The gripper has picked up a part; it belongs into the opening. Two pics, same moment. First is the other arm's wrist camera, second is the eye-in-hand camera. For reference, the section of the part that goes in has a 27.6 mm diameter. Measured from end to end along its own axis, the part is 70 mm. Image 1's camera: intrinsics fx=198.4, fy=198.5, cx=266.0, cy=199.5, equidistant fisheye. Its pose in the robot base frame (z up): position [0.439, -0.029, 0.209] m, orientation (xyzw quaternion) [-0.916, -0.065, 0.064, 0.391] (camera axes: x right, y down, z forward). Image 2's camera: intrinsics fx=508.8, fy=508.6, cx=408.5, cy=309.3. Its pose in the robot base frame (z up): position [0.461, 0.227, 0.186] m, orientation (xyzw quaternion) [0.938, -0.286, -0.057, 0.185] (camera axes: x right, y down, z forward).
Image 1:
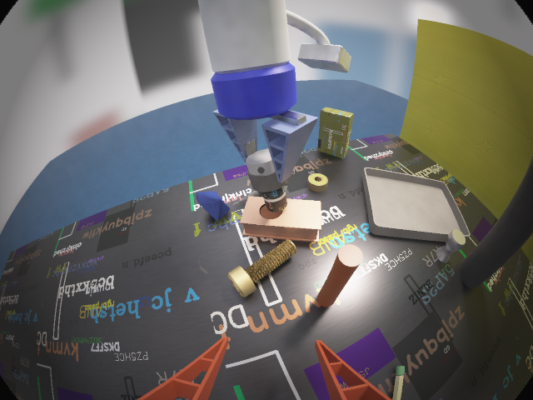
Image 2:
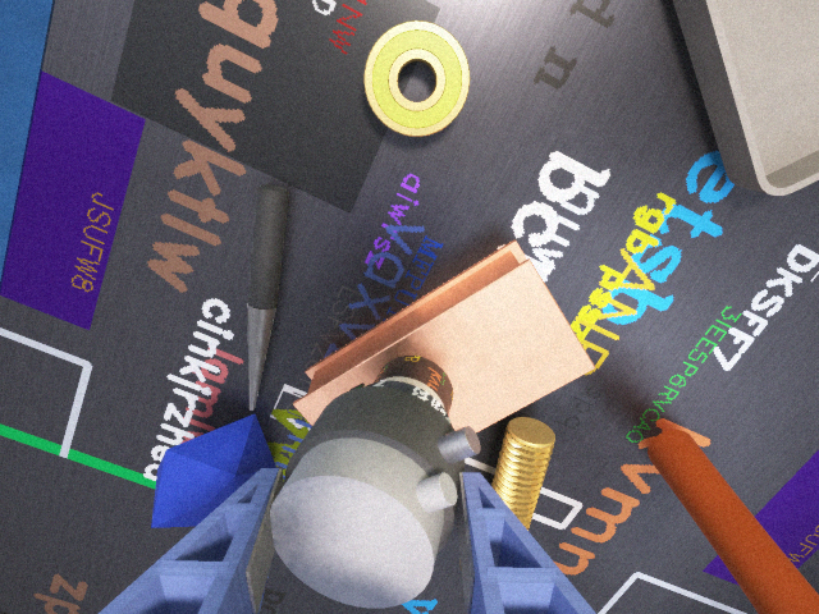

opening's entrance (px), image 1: [270, 210]
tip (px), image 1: [277, 205]
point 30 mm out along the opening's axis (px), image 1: [269, 192]
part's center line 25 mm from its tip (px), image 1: [272, 189]
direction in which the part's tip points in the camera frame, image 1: [0.24, 0.80, 0.55]
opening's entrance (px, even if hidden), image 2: [408, 405]
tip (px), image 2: [415, 388]
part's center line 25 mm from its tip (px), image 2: [397, 430]
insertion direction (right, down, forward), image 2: [0.00, -0.38, 0.93]
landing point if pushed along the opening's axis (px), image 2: [415, 383]
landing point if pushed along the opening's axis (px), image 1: [277, 207]

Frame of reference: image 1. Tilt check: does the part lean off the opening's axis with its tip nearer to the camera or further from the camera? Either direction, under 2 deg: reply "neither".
nearer

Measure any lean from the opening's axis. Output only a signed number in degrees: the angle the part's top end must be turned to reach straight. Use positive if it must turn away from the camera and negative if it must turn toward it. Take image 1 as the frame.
-9

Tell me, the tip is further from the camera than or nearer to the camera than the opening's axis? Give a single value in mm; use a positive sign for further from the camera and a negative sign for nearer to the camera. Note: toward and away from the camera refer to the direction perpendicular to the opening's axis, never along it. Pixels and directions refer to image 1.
5.0

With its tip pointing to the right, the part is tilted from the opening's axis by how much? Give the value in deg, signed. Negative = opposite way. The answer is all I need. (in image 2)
13

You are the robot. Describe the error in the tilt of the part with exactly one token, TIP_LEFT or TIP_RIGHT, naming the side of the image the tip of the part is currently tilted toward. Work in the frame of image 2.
TIP_RIGHT

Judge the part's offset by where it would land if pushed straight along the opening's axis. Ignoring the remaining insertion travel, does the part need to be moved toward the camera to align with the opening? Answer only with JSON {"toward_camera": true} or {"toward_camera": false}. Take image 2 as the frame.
{"toward_camera": false}
